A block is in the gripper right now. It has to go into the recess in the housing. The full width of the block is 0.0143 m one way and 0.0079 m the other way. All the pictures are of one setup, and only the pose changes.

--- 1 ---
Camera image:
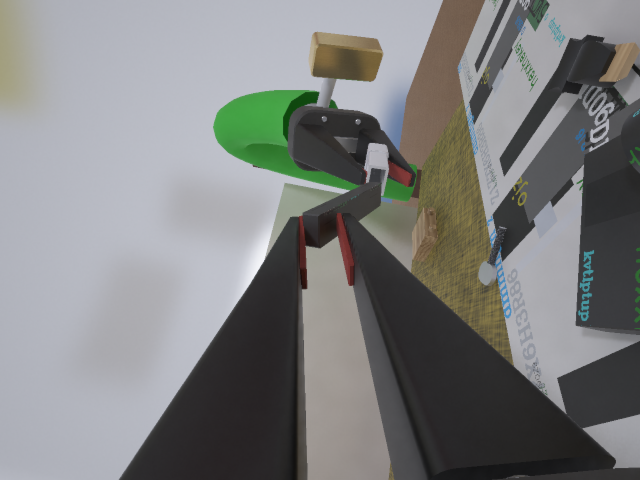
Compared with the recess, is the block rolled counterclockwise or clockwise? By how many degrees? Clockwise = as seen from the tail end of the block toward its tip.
Counterclockwise, 9°
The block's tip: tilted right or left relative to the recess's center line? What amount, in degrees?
Right, 18°
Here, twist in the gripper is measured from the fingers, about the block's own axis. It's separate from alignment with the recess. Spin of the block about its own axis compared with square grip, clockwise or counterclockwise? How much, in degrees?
Clockwise, 3°
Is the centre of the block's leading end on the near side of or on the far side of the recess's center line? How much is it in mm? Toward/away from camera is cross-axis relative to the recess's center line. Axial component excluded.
Far side, 3.7 mm
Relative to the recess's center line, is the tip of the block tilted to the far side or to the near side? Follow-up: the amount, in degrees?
Far side, 8°
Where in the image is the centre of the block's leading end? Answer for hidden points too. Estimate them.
[375, 193]
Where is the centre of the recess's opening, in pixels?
[376, 180]

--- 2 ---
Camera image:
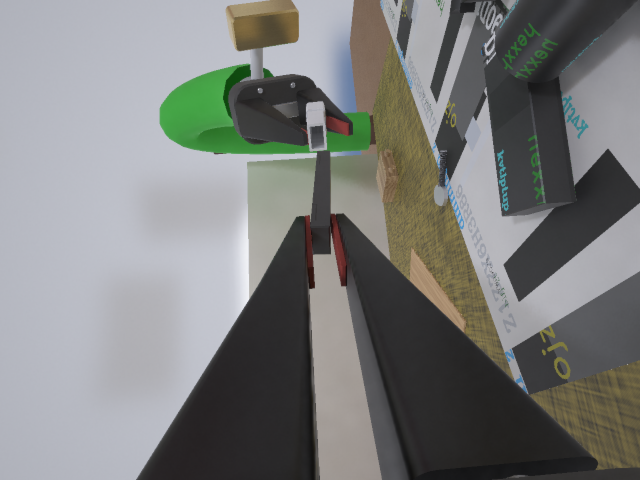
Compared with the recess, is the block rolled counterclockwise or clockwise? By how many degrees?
Clockwise, 3°
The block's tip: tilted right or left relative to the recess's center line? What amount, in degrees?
Right, 3°
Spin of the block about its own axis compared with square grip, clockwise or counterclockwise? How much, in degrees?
0°
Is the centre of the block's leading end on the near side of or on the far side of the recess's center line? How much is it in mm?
Far side, 3.8 mm
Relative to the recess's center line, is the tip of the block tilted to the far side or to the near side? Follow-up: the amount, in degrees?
Near side, 2°
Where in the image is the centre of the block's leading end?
[324, 161]
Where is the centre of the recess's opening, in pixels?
[317, 137]

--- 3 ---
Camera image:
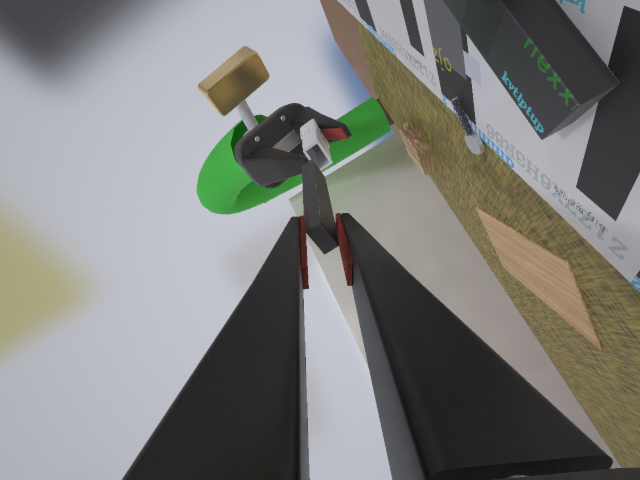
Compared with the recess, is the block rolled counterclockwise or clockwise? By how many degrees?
Counterclockwise, 1°
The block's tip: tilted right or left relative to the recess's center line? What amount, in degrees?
0°
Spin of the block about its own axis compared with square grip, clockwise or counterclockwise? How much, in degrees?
Counterclockwise, 32°
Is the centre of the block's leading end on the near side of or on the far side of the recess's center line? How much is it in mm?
Far side, 0.4 mm
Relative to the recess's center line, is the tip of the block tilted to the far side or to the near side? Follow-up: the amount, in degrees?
0°
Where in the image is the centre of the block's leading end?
[313, 171]
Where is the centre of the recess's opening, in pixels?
[317, 156]

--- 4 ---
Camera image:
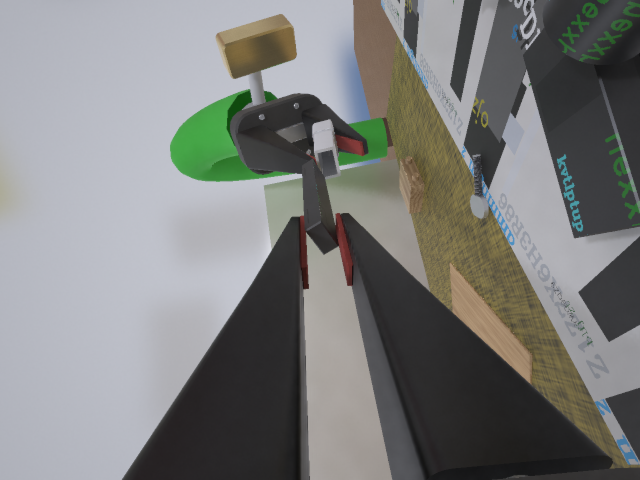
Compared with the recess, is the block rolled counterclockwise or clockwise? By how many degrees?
Counterclockwise, 19°
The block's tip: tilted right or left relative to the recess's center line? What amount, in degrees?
Left, 3°
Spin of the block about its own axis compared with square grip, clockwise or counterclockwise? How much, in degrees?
Counterclockwise, 30°
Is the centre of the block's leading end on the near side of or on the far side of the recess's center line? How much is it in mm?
Far side, 4.3 mm
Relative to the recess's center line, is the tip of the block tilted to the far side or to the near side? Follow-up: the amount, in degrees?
Far side, 1°
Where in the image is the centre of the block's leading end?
[313, 171]
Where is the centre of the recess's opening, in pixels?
[327, 163]

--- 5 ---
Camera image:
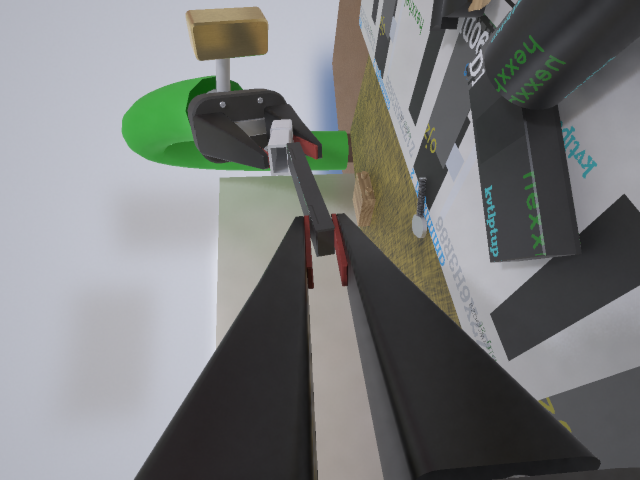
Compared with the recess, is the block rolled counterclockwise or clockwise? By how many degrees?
0°
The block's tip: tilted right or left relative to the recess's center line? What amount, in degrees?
Left, 10°
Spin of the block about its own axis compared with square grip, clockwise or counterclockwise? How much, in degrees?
Clockwise, 1°
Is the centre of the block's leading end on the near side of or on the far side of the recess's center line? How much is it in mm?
Near side, 6.7 mm
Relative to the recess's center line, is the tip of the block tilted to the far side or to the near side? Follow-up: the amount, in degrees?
Near side, 8°
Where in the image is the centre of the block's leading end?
[293, 153]
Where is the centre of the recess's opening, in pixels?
[279, 160]

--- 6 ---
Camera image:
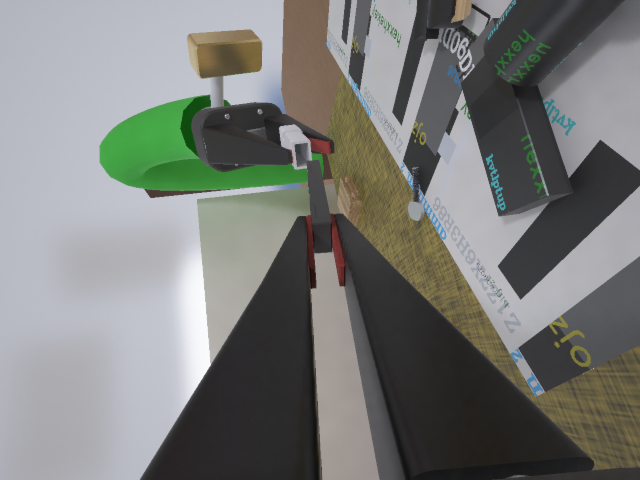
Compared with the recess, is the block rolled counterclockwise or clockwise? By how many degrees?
Clockwise, 2°
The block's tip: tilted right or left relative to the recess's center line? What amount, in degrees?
Right, 8°
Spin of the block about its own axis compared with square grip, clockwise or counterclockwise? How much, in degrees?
0°
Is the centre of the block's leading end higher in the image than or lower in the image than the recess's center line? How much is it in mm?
Lower, 4.0 mm
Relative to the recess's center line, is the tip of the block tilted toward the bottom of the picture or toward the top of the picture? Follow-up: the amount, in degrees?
Up, 4°
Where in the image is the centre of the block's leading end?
[313, 171]
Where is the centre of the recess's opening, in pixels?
[302, 155]

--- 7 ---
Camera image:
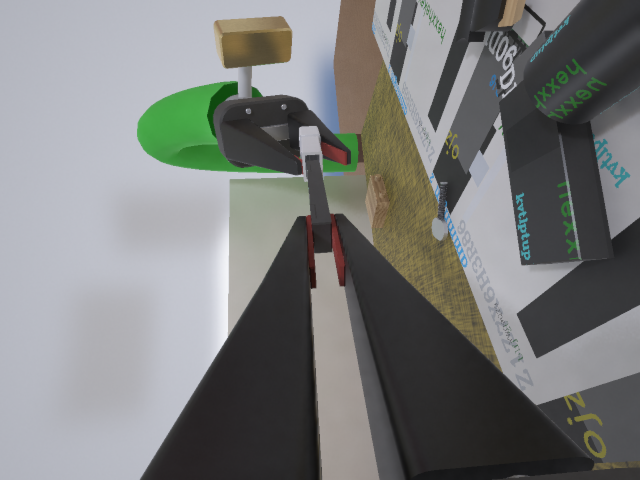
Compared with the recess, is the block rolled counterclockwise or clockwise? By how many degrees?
0°
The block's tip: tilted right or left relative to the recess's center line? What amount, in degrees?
0°
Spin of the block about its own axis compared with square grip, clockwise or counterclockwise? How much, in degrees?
0°
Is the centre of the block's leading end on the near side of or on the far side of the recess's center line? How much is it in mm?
0.0 mm
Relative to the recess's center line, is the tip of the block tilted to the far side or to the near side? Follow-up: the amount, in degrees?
0°
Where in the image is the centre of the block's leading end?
[313, 171]
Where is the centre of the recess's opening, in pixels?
[312, 167]

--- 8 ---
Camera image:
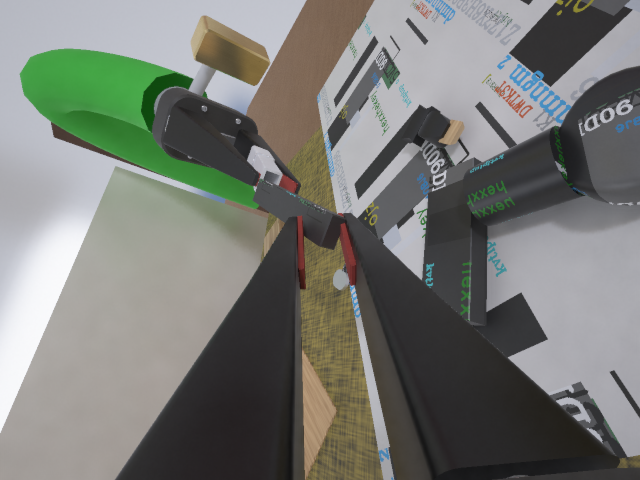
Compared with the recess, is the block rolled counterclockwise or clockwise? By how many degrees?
Clockwise, 1°
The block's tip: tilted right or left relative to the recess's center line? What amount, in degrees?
Left, 14°
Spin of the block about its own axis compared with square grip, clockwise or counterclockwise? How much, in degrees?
Clockwise, 27°
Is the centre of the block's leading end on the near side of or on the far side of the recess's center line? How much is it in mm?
Near side, 4.0 mm
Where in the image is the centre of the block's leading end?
[261, 191]
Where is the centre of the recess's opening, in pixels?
[269, 183]
